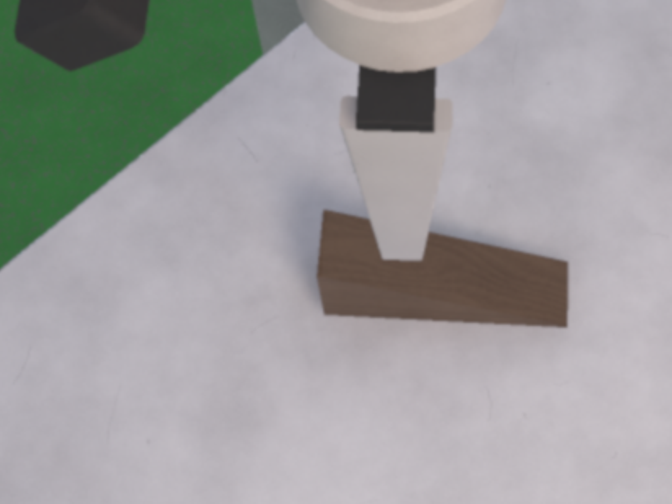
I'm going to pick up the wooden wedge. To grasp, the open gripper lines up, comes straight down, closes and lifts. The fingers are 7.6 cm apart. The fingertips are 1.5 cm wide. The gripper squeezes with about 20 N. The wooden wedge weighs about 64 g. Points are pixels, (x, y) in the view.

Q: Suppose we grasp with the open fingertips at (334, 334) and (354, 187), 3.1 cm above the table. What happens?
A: It's held firmly, and lifts cleanly.
